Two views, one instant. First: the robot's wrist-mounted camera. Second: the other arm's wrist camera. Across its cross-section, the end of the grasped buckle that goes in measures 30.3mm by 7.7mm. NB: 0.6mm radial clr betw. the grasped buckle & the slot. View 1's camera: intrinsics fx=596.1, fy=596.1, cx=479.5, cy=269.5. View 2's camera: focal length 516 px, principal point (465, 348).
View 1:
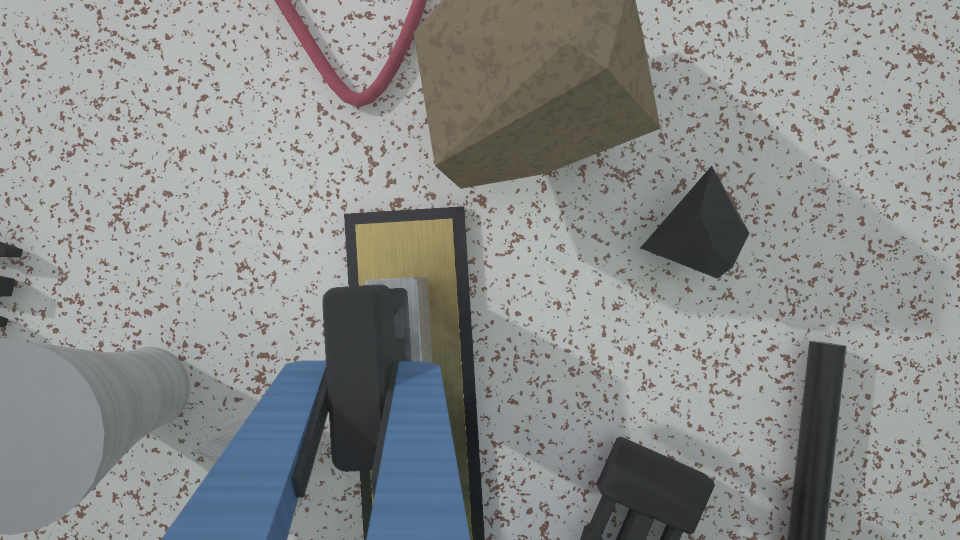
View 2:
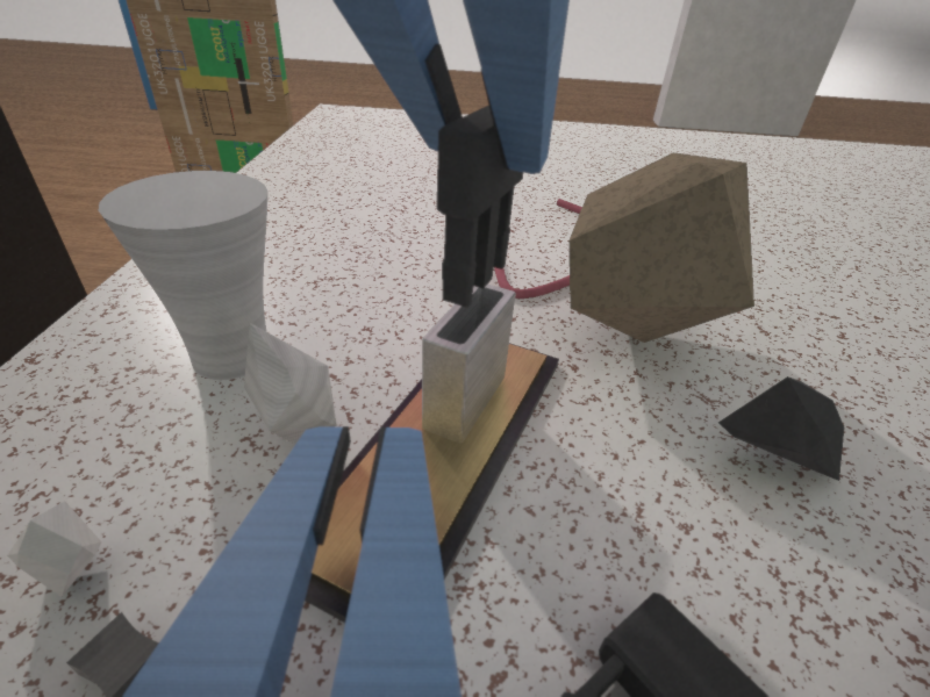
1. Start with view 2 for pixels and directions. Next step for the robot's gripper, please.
It's lined up and straight, so slide it straight in.
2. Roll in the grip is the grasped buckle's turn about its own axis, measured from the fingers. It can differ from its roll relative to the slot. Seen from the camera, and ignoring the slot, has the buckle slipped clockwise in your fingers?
No
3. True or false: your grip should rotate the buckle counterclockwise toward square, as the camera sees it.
False
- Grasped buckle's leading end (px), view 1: (389, 349)
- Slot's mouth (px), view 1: (394, 345)
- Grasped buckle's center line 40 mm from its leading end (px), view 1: (359, 375)
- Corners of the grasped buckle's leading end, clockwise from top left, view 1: (371, 298), (401, 296), (407, 401), (378, 403)
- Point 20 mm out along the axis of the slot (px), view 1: (383, 355)
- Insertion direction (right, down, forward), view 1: [0.00, 0.00, 1.00]
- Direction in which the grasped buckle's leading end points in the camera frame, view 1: [0.00, 0.01, 1.00]
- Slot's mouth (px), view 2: (472, 313)
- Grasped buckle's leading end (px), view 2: (475, 281)
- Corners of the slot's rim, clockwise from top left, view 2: (480, 285), (505, 293), (463, 345), (434, 336)
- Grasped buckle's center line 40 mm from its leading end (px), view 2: (487, 134)
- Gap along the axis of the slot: 0.0108 m
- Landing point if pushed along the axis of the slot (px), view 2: (473, 313)
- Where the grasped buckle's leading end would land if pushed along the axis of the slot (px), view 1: (395, 344)
